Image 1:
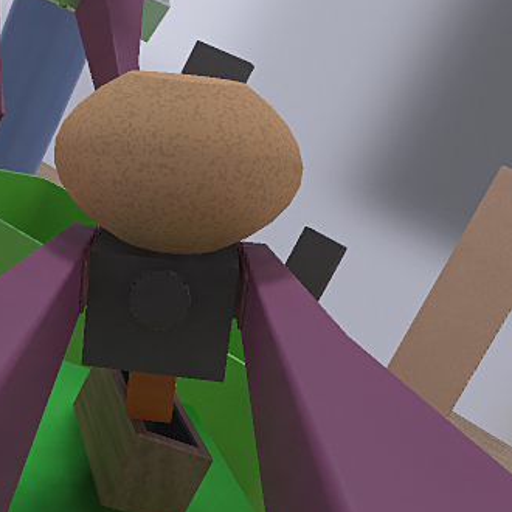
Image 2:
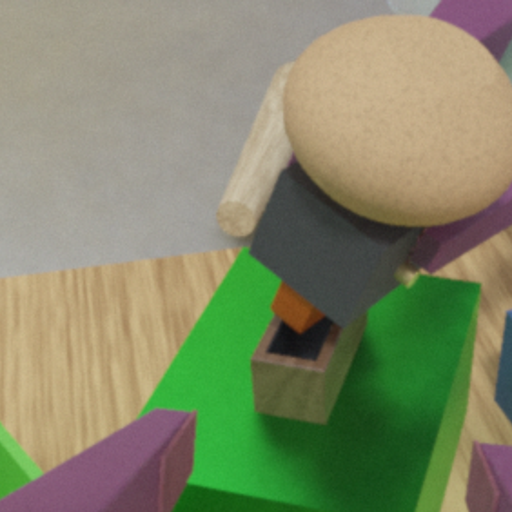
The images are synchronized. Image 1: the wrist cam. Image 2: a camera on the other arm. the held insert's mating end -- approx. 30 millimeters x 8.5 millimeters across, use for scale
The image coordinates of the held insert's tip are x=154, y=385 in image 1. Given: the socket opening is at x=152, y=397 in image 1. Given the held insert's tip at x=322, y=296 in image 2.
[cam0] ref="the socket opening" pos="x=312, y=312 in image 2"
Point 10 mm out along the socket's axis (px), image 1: x=174, y=356
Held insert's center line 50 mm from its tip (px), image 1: x=181, y=140
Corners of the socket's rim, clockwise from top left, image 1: x=115, y=356, x=156, y=371, x=196, y=446, x=148, y=430
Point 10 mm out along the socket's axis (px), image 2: x=311, y=274
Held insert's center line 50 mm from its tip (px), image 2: x=414, y=105
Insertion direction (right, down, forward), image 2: [0.00, 0.73, 0.69]
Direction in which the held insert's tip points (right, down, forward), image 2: [-0.36, 0.61, 0.70]
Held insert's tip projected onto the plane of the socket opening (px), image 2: x=322, y=308
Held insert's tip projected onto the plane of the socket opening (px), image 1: x=147, y=399
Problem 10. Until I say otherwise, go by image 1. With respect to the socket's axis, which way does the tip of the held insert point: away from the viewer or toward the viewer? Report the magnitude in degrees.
Away, 10 degrees
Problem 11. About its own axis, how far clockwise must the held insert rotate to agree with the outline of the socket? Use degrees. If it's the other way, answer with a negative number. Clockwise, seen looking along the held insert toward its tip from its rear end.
-19
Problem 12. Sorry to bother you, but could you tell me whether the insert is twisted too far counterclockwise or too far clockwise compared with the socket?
Clockwise
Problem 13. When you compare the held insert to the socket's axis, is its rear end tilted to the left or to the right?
Left
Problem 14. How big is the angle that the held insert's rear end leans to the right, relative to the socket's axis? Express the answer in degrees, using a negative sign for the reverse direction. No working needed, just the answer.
-19
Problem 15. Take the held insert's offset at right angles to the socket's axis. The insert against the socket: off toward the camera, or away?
toward the camera
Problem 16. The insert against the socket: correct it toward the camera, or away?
away
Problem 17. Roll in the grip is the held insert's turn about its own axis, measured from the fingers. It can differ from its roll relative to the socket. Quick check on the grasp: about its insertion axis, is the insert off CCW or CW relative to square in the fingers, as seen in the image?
CW
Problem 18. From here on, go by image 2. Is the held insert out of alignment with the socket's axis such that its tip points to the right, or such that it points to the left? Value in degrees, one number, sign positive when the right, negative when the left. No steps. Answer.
-21
